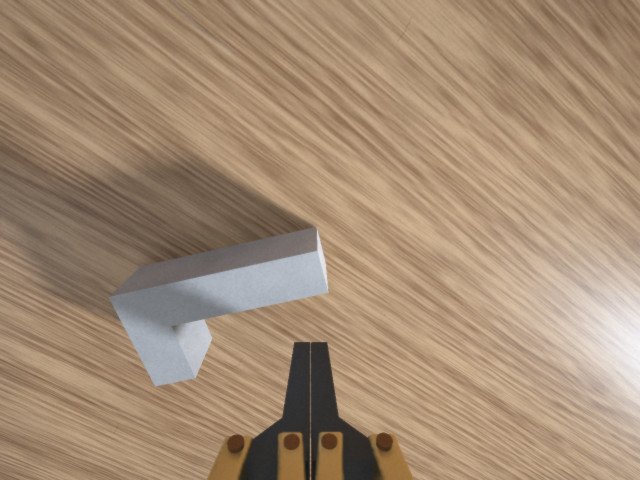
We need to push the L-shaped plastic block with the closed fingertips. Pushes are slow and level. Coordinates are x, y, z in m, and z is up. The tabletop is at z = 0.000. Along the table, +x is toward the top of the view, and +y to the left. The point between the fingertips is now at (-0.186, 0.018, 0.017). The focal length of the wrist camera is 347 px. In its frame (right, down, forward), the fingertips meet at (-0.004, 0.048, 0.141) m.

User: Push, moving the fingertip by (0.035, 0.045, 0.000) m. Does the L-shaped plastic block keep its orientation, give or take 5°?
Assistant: No.
